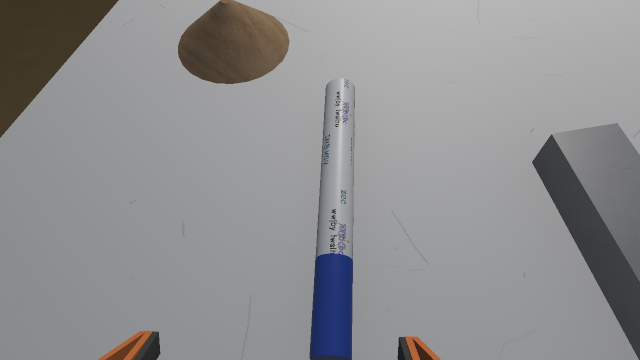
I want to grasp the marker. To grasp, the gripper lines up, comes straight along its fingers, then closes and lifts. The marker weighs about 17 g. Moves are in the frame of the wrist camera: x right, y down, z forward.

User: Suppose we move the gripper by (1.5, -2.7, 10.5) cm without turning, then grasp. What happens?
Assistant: It's held firmly, and lifts cleanly.
